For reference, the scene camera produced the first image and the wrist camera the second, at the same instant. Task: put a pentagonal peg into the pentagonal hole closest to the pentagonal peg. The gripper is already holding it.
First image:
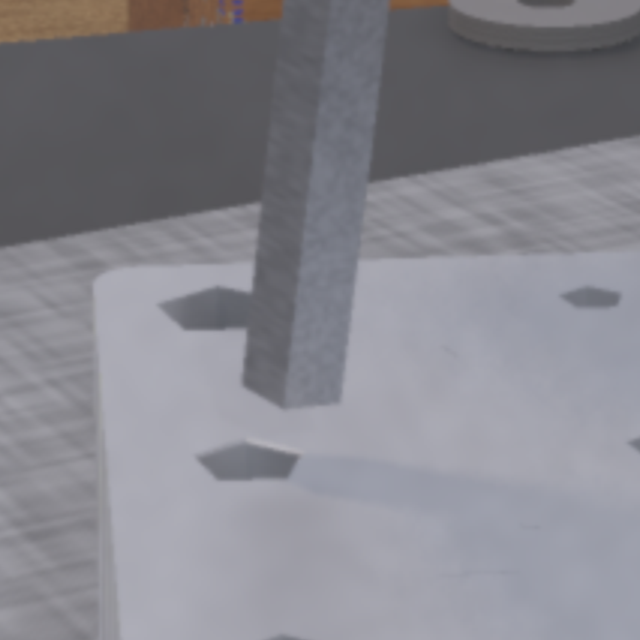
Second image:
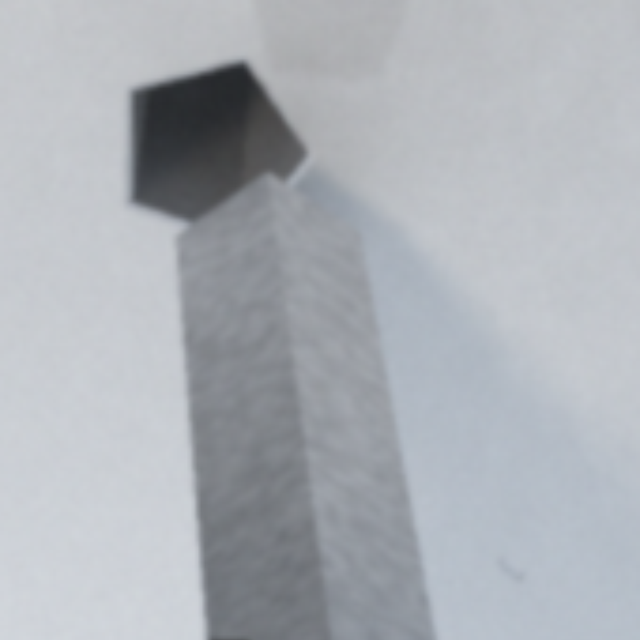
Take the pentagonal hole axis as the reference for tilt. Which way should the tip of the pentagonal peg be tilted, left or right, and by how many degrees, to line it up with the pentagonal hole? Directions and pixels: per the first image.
Right, 6 degrees
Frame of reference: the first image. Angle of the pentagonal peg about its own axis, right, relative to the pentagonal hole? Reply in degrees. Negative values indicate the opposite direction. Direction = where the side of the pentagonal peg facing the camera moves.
20
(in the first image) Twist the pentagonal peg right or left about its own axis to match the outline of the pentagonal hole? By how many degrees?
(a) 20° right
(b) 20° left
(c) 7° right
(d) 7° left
b
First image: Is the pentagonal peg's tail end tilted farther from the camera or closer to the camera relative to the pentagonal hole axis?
Closer
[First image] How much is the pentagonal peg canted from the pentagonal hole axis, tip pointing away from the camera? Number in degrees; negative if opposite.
4
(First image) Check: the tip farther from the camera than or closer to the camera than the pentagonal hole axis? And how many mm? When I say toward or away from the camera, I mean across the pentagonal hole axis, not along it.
Closer, 1.5 mm
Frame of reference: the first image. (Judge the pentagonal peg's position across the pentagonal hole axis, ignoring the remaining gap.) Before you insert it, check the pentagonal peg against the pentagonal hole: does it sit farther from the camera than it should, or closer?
Closer
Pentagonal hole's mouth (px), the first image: (249, 460)
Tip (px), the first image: (294, 387)
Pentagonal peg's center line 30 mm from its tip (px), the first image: (333, 48)
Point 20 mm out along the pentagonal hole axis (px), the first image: (248, 234)
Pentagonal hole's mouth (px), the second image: (211, 152)
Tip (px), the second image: (267, 261)
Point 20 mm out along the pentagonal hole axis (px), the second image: (197, 302)
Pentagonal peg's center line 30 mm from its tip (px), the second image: (312, 606)
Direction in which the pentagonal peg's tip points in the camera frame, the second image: [-0.08, -0.53, 0.84]
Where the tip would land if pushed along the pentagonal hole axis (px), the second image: (269, 210)
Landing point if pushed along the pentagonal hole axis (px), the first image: (294, 467)
